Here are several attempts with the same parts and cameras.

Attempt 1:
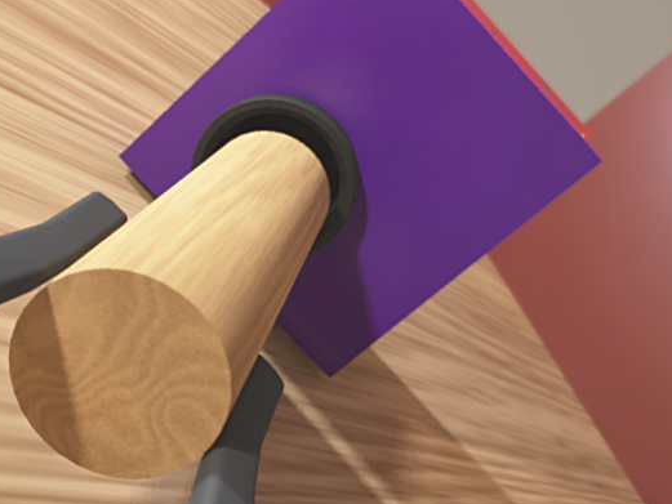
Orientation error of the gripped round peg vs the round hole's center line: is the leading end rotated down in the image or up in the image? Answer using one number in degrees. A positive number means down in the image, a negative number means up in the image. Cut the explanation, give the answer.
-0.1
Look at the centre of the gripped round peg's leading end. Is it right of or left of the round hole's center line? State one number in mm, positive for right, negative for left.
+0.7
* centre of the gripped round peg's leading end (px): (267, 193)
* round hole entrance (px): (272, 181)
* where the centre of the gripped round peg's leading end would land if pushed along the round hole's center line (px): (274, 184)
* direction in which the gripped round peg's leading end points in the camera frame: [0.11, -0.20, 0.97]

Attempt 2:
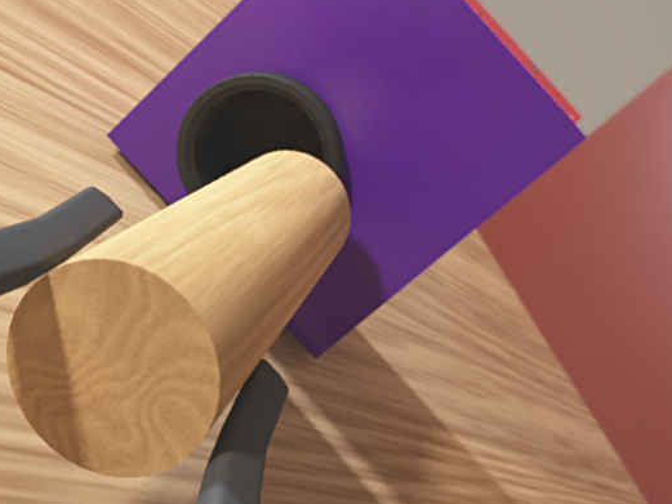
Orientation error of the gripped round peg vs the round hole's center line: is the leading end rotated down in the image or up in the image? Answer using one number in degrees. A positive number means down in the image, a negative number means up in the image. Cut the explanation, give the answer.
+2.5
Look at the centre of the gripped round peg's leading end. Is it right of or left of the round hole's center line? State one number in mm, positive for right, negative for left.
+10.8
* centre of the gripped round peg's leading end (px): (288, 213)
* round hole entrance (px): (255, 157)
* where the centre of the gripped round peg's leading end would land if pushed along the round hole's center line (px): (296, 203)
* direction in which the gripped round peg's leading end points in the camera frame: [0.18, -0.14, 0.97]

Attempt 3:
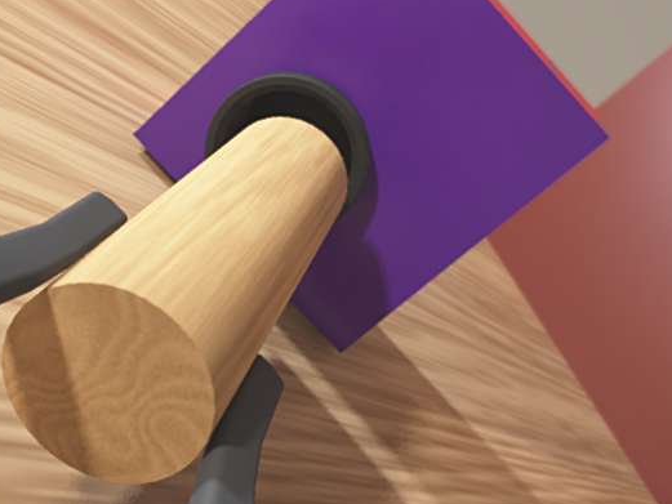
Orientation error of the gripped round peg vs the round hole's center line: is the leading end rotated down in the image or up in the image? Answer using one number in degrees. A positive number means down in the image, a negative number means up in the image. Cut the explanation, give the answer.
-3.7
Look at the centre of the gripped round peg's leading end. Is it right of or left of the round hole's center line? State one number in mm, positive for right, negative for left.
+2.8
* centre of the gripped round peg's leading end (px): (285, 178)
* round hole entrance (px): (284, 157)
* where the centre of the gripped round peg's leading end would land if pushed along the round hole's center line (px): (295, 166)
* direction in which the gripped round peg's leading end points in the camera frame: [0.18, -0.26, 0.95]

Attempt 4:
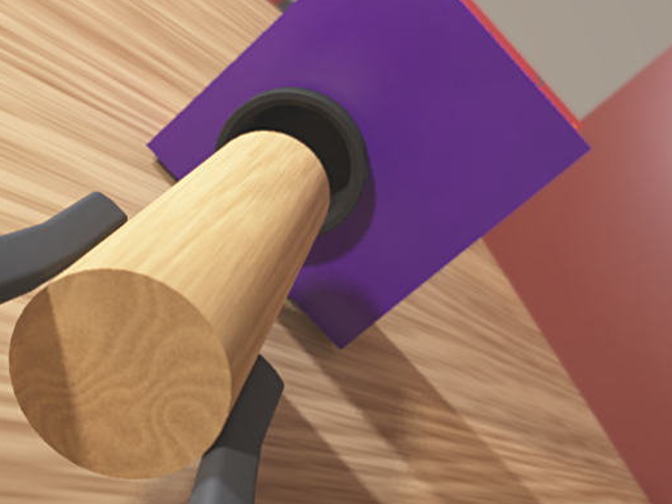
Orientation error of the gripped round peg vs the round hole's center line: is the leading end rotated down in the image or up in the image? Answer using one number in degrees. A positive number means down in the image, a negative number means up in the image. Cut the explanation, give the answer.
0.0
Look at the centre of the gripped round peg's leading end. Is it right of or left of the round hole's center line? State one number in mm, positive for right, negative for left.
0.0
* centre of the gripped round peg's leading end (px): (267, 193)
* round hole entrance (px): (288, 167)
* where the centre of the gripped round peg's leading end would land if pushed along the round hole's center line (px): (288, 167)
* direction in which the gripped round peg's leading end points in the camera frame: [0.11, -0.20, 0.97]

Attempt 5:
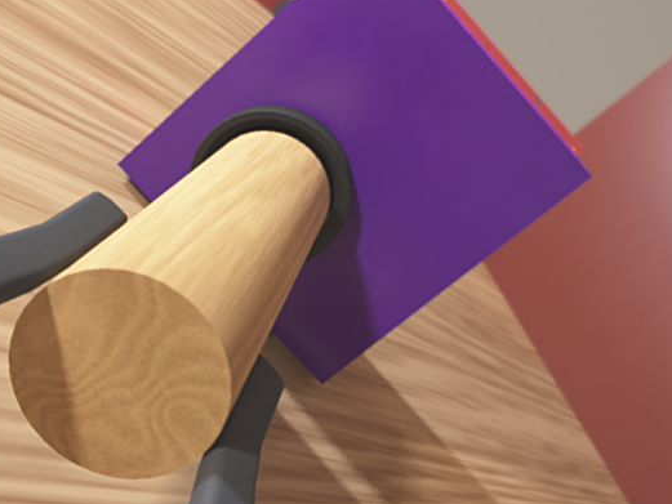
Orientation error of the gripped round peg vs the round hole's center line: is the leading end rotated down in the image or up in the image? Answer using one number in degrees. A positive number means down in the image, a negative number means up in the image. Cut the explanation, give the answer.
-0.1
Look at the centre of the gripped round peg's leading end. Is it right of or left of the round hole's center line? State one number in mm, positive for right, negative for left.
+2.6
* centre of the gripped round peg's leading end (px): (267, 193)
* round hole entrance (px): (267, 191)
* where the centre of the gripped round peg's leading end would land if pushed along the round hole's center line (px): (277, 181)
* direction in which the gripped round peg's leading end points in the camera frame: [0.11, -0.20, 0.97]

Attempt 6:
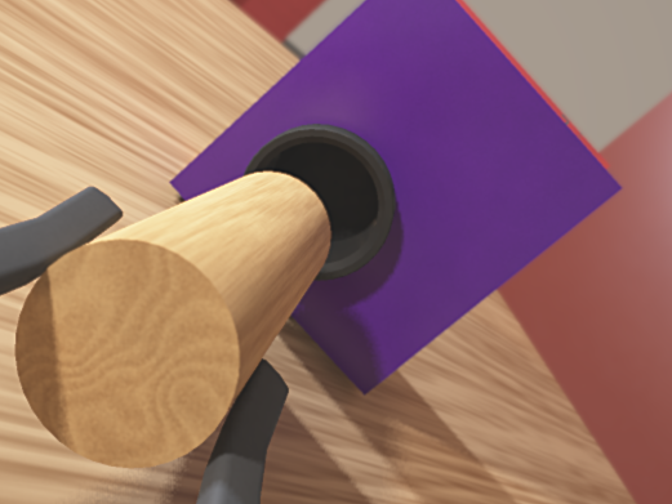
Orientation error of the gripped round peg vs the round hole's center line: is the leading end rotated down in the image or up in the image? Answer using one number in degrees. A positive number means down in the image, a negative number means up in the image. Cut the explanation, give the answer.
+5.8
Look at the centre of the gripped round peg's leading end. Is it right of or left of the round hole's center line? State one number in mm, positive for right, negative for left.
-8.2
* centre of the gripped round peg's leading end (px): (268, 234)
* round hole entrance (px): (315, 205)
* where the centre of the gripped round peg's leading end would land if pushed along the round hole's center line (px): (286, 212)
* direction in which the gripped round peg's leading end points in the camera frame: [0.10, -0.05, 0.99]

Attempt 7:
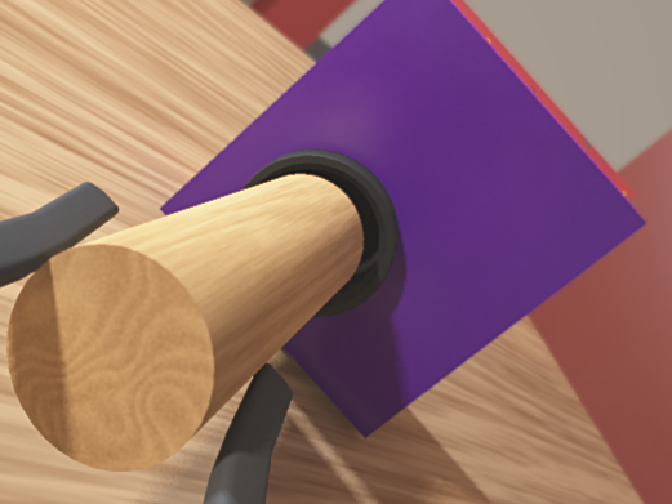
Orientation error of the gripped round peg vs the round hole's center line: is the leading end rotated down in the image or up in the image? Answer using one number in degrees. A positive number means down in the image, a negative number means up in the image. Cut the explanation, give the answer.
+5.7
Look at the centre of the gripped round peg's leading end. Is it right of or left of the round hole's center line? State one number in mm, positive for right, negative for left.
-0.7
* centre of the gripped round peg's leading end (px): (302, 237)
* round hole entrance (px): (311, 237)
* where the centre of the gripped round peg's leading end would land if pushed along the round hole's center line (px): (308, 229)
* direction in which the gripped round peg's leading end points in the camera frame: [0.23, -0.05, 0.97]

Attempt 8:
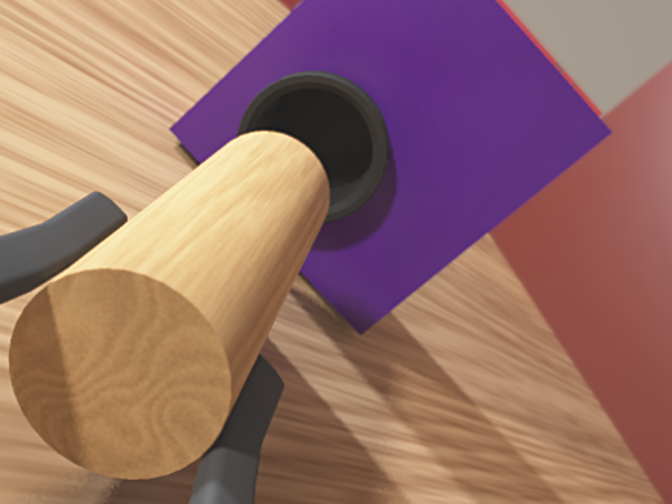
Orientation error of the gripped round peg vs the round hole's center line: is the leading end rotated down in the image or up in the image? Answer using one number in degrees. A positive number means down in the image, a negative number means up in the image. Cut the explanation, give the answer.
-1.1
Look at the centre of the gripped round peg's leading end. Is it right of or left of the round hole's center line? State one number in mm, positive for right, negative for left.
-5.7
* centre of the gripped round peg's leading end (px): (267, 193)
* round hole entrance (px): (310, 150)
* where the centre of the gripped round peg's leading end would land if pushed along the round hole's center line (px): (291, 166)
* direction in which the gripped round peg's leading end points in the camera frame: [0.11, -0.20, 0.97]
